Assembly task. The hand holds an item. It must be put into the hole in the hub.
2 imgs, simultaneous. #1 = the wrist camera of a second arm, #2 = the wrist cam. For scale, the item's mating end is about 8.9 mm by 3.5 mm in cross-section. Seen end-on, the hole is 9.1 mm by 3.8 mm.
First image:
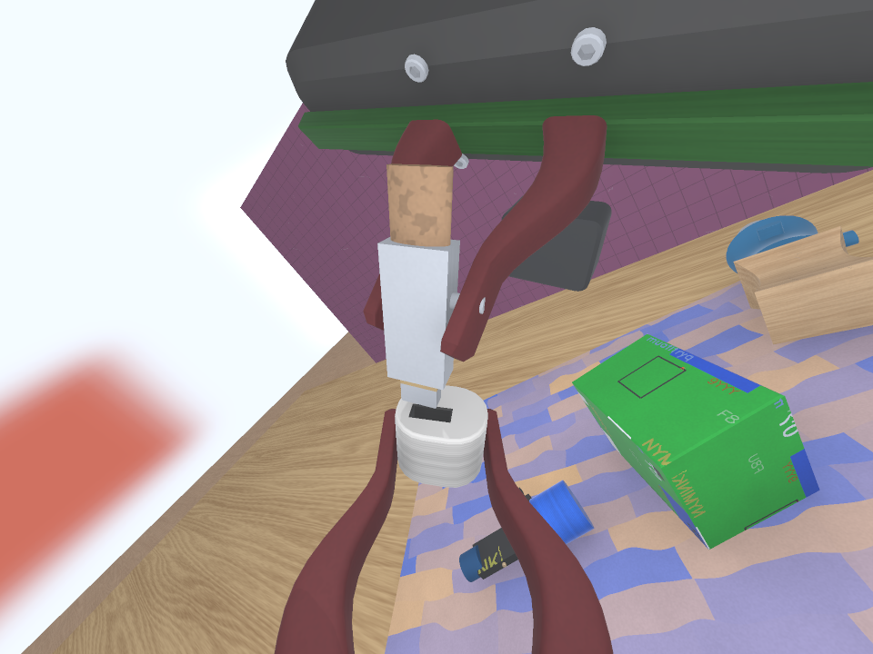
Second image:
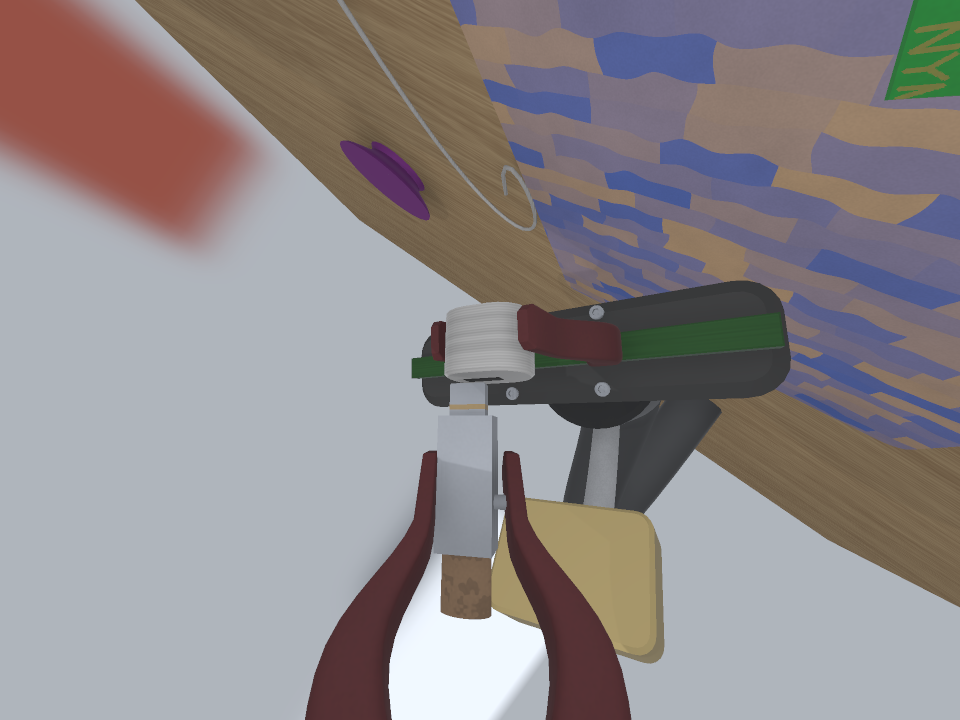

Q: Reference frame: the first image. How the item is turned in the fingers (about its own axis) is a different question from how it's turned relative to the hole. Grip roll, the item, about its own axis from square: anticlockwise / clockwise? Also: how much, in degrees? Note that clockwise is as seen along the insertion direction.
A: Anticlockwise, 15°
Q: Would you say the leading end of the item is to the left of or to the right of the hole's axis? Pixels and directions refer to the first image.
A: Left
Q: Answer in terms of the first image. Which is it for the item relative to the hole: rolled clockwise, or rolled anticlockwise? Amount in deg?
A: Clockwise, 9°
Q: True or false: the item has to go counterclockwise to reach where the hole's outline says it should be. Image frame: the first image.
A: True.
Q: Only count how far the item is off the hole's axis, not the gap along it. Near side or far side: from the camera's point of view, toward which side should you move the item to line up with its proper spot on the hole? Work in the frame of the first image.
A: Near side
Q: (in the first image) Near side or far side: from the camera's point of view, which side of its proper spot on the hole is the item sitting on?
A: Far side
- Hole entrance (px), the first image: (431, 412)
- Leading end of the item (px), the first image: (421, 399)
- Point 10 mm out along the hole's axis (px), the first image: (431, 379)
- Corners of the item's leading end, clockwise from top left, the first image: (407, 391), (439, 399), (435, 408), (402, 400)
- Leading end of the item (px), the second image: (469, 383)
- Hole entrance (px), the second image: (483, 379)
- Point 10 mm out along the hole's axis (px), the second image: (483, 419)
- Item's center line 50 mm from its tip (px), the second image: (465, 609)
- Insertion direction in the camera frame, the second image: [0.01, -0.97, 0.23]
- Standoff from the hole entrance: 1.4 mm
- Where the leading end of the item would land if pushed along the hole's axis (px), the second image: (469, 378)
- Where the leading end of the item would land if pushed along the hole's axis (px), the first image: (421, 403)
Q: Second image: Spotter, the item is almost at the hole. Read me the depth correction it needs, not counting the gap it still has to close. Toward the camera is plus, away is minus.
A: -1.2 mm
